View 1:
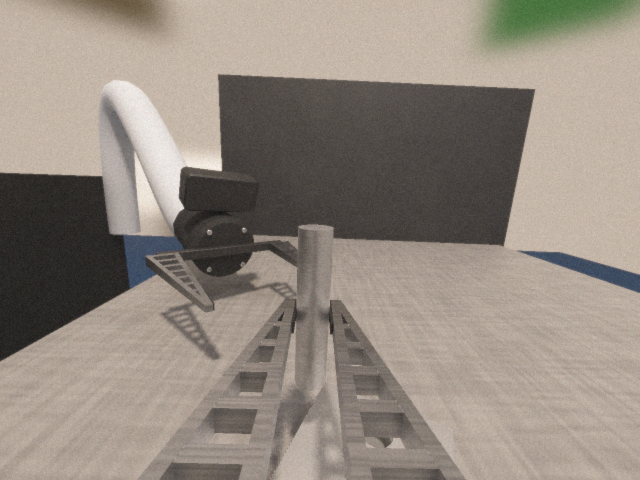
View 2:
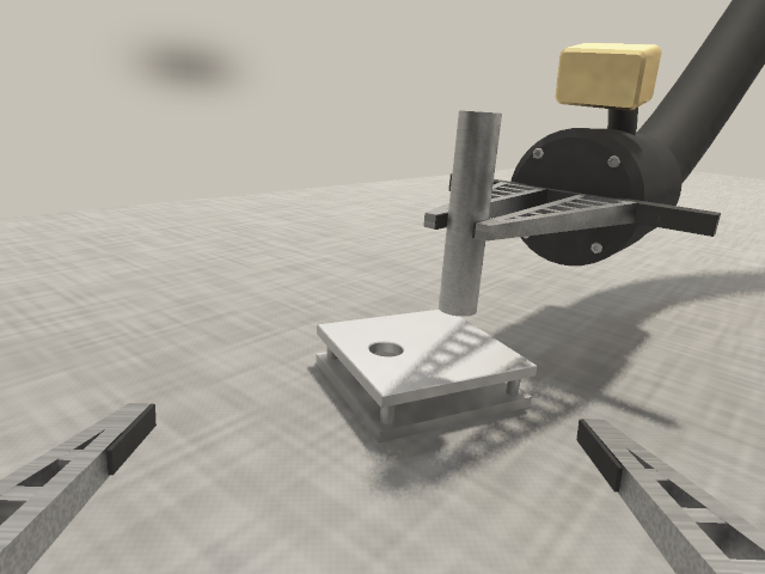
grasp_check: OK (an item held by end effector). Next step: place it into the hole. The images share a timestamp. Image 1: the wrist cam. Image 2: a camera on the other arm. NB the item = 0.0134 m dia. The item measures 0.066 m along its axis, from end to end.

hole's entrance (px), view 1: [376, 432]
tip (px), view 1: [310, 378]
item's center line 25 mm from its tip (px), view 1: [312, 326]
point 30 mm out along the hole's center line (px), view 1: [382, 374]
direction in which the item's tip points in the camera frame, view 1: [-0.04, 0.98, 0.21]
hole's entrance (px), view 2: [386, 348]
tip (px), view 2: [457, 309]
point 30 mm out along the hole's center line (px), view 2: [391, 277]
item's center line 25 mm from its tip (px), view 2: [465, 239]
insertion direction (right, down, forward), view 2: [-0.06, 0.95, 0.32]
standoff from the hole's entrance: 26 mm
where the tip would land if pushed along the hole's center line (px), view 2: [449, 376]
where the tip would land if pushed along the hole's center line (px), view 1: [308, 428]
